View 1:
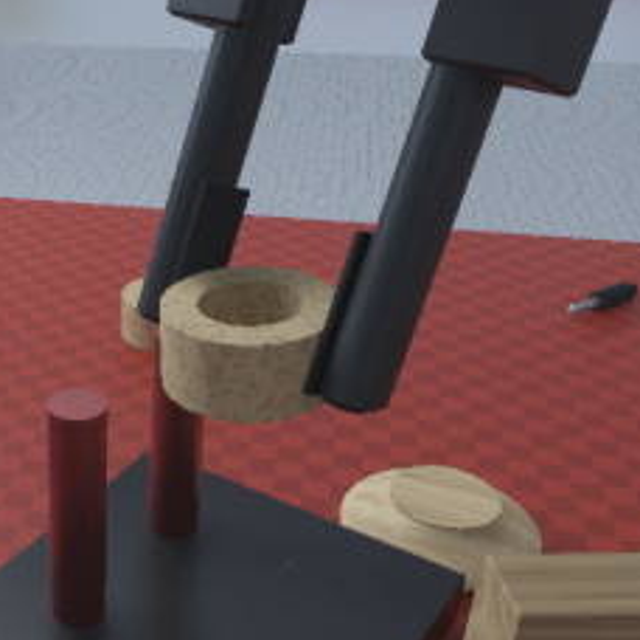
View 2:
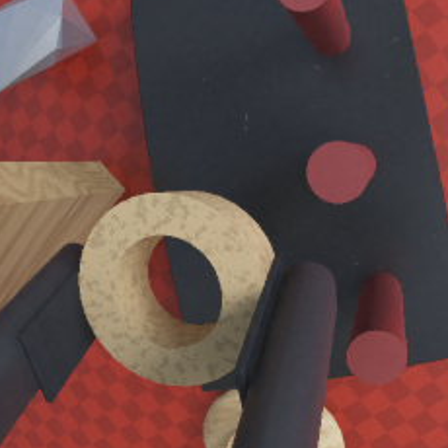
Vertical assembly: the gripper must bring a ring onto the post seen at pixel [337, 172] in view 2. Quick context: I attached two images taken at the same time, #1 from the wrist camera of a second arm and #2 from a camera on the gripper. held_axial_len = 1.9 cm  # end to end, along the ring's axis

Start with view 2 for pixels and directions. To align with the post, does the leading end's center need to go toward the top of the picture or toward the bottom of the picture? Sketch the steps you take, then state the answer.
Leading end at (194, 276), post at (337, 172)
Gap along the axis ≈ 11.6 mm
Pushed straight on, it lands at (209, 266)
Its miss has a component of 99.8 px toward the bottom of the picture
Scale that way ≈ 4.06 px/mm
Offset = 99.8 / 4.06 = 24.6 mm
Answer: up
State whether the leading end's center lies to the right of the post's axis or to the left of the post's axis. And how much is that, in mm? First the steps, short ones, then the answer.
Leading end at (194, 276), post at (337, 172)
Gap along the axis ≈ 11.6 mm
Pushed straight on, it lands at (209, 266)
Its miss has a component of 129.5 px to the left
Scale that way ≈ 4.02 px/mm
Offset = 129.5 / 4.02 = 32.2 mm
Answer: left, 32.2 mm
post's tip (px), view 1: (77, 403)
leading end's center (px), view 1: (249, 377)
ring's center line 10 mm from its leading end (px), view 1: (249, 338)
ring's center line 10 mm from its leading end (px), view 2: (180, 284)
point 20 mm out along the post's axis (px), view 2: (328, 176)
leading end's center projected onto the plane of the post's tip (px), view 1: (245, 420)
